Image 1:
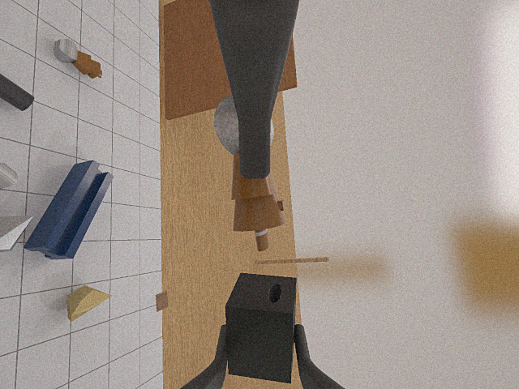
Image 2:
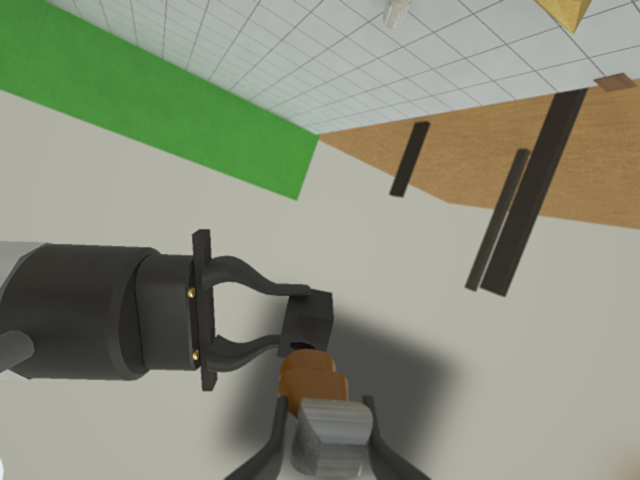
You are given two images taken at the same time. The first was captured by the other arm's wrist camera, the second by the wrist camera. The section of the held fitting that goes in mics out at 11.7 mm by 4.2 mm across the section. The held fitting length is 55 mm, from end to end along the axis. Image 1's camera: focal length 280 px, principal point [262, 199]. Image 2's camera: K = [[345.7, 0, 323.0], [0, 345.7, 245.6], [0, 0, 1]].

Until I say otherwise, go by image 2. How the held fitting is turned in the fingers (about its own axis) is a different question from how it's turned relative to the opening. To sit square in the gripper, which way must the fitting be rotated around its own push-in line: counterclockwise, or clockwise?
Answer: It must be rotated counterclockwise, by 13 degrees.

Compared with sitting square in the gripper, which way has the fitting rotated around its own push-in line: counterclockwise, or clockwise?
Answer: It has rotated clockwise, by 13 degrees.

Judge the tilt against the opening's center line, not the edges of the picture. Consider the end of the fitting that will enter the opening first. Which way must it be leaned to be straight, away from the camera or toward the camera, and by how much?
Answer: Toward the camera, 9°

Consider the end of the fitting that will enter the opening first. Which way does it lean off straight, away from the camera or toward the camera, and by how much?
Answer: Away from the camera, 9°

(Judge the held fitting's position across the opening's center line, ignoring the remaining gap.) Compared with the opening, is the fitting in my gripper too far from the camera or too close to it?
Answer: It's too close to the camera.

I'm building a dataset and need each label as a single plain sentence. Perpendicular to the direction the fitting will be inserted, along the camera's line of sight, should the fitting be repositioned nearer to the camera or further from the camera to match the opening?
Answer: It should be repositioned further from the camera.

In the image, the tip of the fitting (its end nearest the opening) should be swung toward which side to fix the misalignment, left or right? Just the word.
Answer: right

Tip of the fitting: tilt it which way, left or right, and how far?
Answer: 12° to the right

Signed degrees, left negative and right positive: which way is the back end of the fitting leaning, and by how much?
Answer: +12°

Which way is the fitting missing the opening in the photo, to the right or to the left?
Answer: It's missing it to the right.
